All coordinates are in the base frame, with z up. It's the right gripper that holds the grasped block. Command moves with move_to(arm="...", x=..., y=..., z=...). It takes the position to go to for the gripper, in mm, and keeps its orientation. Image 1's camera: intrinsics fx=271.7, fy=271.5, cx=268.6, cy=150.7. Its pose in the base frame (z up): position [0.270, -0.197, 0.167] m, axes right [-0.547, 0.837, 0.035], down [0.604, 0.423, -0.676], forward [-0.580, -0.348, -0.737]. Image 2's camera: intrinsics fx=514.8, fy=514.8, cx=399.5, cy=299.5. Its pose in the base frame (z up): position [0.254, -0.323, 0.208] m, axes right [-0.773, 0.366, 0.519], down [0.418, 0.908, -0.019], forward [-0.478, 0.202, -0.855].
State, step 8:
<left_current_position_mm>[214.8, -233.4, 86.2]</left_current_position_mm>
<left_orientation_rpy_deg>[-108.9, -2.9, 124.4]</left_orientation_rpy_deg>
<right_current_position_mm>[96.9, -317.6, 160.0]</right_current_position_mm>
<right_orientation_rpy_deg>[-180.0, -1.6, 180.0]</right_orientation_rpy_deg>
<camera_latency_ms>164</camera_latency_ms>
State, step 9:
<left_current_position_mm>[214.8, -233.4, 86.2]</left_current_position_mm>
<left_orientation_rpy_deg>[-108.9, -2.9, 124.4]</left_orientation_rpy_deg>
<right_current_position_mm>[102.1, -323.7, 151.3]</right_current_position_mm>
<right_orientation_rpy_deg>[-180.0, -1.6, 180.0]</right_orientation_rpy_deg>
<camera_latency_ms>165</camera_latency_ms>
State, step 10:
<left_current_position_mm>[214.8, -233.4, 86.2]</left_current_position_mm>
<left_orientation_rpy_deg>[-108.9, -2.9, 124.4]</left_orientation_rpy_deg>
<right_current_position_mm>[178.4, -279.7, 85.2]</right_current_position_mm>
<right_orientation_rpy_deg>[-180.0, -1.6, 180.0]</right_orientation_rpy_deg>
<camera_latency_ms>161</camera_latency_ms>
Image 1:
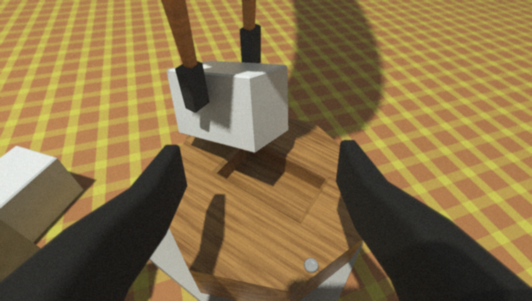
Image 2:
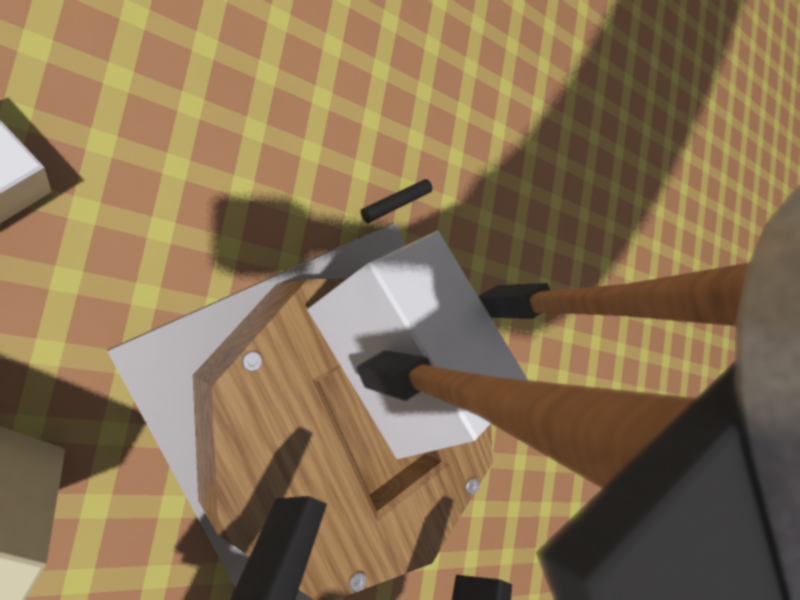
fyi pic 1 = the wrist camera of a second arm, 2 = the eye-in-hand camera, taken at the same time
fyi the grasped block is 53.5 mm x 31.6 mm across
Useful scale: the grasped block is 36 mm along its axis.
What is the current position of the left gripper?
[214.8, -233.4, 86.2]

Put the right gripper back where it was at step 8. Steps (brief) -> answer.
Now at [178.4, -279.7, 85.2]
Move by [-81.5, -37.9, 74.8]
x: 178.4 - 81.5 = 96.9
y: -279.7 - 37.9 = -317.6
z: 85.2 + 74.8 = 160.0
Answer: move_to(arm="right", x=96.9, y=-317.6, z=160.0)

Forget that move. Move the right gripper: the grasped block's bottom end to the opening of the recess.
move_to(arm="right", x=179.4, y=-252.3, z=68.3)
